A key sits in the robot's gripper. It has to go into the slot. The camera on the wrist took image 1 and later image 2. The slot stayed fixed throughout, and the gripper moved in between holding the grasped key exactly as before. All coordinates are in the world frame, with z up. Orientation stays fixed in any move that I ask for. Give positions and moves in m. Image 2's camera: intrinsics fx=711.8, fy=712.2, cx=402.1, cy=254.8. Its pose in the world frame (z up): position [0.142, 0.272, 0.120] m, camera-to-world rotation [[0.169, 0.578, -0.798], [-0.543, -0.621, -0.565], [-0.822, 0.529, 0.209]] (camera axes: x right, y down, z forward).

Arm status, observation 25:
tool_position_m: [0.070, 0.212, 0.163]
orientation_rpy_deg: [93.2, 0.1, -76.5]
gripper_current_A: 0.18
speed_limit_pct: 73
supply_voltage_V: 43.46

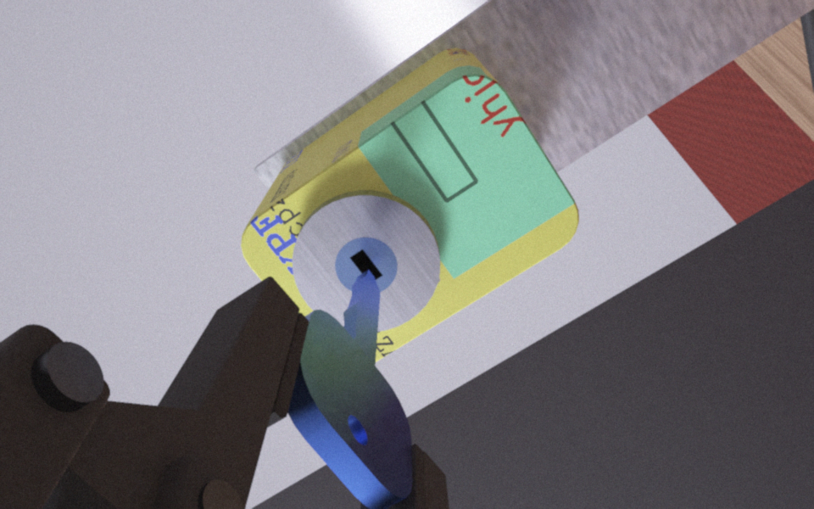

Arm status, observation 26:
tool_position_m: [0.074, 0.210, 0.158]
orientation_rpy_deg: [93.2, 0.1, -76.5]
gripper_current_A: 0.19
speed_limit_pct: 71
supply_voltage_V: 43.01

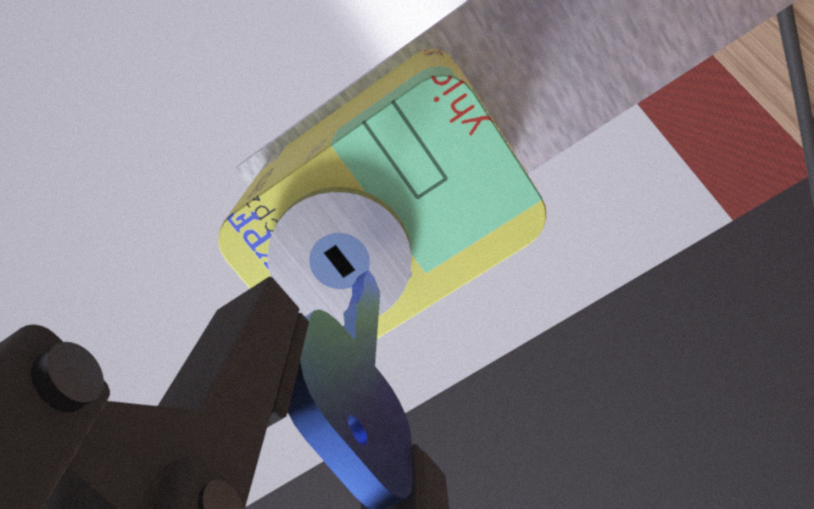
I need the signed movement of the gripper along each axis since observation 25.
[0.004, -0.002, -0.005]
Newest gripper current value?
0.19 A
